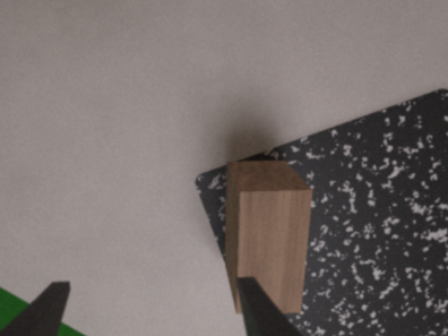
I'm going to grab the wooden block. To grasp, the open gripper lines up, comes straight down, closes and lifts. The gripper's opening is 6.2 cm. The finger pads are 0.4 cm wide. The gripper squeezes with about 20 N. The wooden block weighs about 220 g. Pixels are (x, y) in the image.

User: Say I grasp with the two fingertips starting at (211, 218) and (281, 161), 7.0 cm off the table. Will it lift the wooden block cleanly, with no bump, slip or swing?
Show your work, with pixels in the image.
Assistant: Way in: clear.
The fingers overlap it by 0.5 cm from their tips.
They meet a corner or a slope.
That's too steep for friction to hold.
Answer: No.
